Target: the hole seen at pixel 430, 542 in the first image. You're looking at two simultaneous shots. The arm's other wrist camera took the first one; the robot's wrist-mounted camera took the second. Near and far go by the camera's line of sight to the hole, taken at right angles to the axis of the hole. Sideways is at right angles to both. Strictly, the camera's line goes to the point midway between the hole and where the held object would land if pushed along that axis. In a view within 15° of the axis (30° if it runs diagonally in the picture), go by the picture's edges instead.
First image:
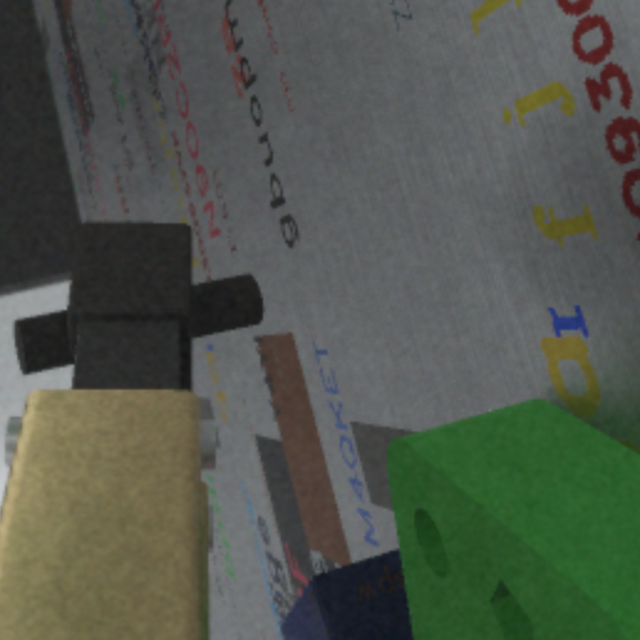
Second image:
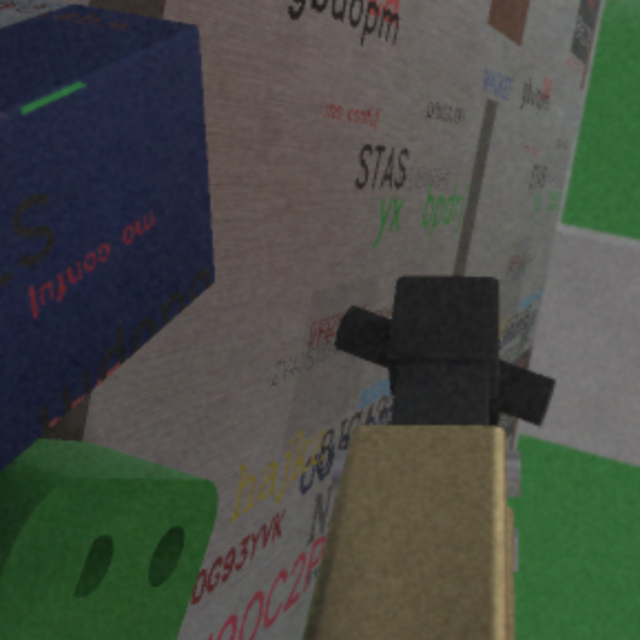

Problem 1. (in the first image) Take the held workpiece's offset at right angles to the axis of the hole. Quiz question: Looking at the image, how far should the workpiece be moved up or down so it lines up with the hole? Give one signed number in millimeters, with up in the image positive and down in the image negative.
-33 mm
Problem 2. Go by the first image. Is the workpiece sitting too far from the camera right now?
Yes
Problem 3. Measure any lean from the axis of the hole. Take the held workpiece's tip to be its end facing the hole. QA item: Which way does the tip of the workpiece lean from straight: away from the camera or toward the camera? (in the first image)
The tip leans 6° away from the camera.
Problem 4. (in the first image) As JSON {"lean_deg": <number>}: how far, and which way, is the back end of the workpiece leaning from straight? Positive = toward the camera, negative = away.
{"lean_deg": 6}
